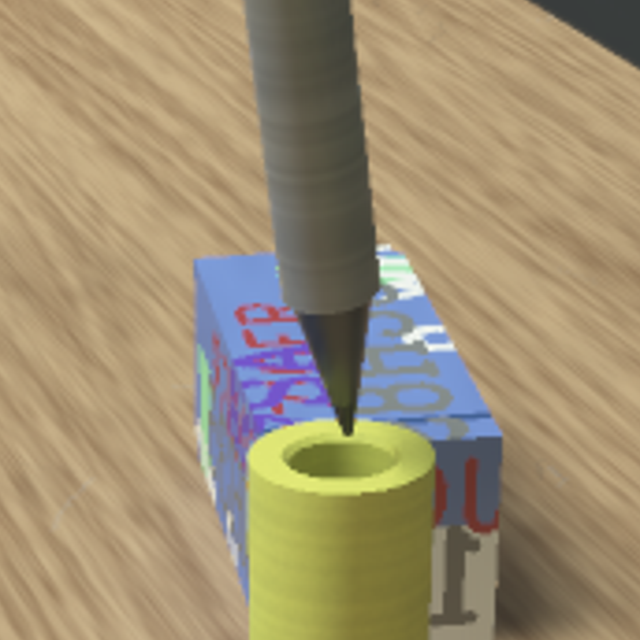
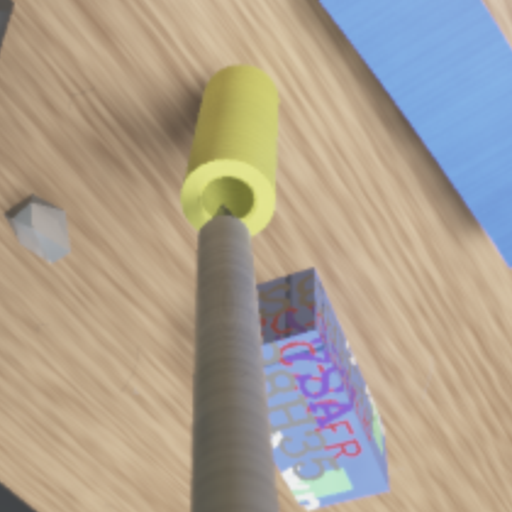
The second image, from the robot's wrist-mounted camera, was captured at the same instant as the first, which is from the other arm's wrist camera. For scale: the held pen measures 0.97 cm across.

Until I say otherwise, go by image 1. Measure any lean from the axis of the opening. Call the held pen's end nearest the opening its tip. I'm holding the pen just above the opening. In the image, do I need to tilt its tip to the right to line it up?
No
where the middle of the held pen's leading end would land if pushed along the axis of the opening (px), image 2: (223, 200)
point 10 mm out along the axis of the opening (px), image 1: (342, 362)
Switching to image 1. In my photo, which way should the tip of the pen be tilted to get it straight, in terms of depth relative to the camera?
Toward the camera
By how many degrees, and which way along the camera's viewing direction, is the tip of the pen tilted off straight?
8° away from the camera
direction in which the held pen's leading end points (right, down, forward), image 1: [0.17, 0.75, 0.64]
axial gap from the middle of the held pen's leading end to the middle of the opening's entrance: 2.6 mm
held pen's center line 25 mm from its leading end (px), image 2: (224, 261)
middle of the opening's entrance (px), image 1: (341, 455)
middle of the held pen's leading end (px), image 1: (348, 433)
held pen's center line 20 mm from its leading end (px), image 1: (326, 254)
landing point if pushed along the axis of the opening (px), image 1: (347, 457)
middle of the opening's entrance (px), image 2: (227, 201)
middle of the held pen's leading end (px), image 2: (223, 206)
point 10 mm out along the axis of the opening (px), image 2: (224, 228)
